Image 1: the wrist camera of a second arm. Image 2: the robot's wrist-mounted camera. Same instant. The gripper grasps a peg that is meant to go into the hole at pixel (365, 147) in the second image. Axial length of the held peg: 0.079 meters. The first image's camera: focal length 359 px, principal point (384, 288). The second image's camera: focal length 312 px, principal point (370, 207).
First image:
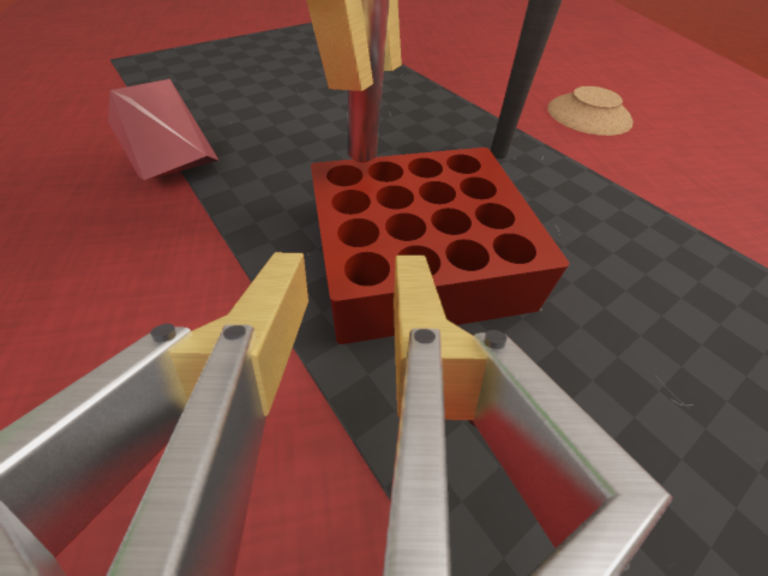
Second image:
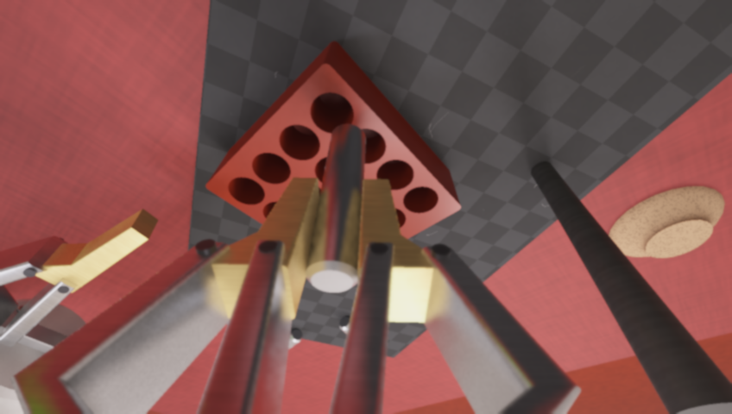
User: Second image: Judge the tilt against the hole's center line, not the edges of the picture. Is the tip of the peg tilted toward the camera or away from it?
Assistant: toward

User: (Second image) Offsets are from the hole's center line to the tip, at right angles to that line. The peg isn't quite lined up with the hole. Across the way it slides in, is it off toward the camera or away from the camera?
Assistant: toward

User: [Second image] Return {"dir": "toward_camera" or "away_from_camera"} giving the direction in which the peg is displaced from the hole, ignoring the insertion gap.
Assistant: {"dir": "toward_camera"}

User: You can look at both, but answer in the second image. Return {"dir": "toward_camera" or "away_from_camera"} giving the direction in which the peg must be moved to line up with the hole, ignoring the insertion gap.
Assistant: {"dir": "away_from_camera"}

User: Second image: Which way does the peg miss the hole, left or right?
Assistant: left

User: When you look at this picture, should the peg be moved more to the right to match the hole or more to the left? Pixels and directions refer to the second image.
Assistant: right

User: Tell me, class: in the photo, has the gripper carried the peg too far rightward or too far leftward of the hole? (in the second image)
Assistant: It has carried it too far leftward.
